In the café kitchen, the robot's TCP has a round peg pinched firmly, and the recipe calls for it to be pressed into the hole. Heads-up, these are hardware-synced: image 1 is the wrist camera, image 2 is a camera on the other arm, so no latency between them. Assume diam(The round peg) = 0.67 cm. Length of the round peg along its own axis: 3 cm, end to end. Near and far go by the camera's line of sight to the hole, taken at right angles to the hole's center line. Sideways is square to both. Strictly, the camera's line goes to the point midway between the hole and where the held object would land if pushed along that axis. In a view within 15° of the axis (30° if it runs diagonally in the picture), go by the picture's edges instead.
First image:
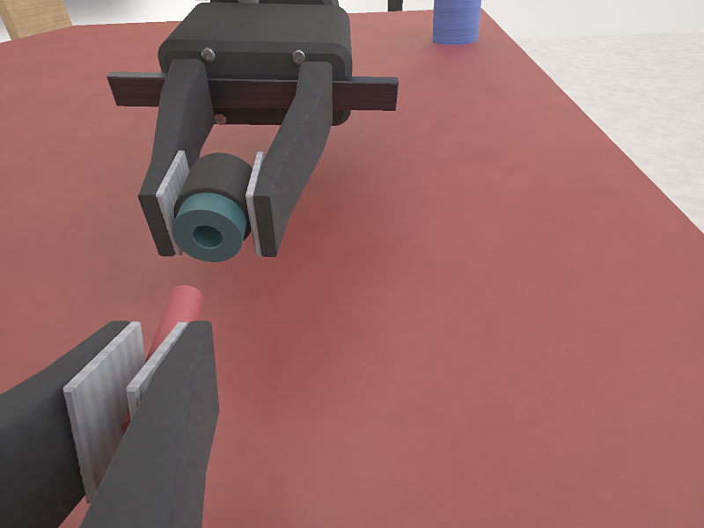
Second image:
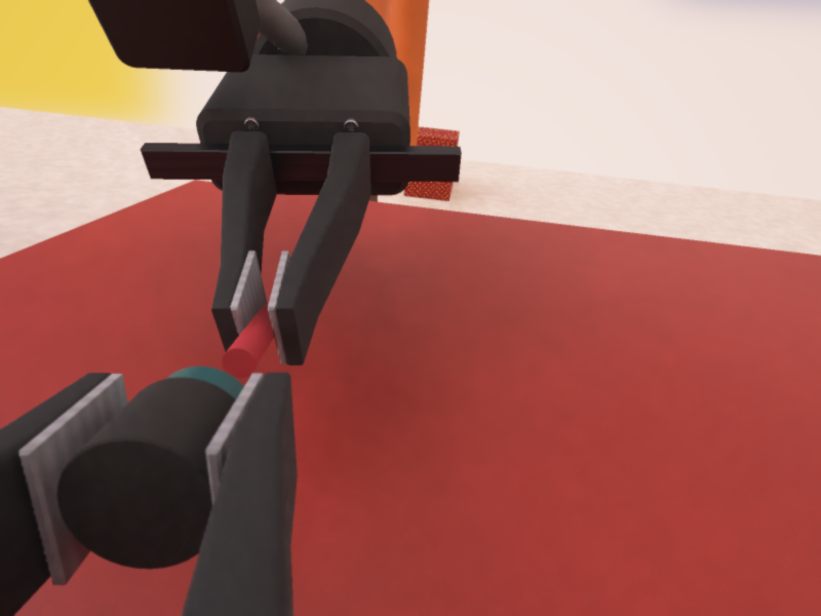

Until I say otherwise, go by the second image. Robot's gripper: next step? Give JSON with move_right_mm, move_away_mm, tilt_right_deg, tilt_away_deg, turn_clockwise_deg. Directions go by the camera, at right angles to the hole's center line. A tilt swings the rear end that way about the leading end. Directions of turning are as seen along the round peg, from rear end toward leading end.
{"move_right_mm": 0.1, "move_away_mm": 0.1, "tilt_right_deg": 0, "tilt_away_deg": 0, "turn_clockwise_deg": 0}
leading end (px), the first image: x=187, y=296
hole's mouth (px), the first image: x=207, y=237
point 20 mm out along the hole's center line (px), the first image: x=187, y=297
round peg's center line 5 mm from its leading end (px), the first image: x=181, y=314
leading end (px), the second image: x=238, y=363
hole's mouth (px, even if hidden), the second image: x=205, y=411
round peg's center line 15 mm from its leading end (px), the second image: x=257, y=336
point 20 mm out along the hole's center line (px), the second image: x=239, y=363
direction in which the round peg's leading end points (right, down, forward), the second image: [0.03, 0.31, -0.95]
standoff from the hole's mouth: 20 mm
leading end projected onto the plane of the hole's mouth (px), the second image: x=205, y=411
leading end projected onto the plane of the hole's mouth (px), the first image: x=207, y=237
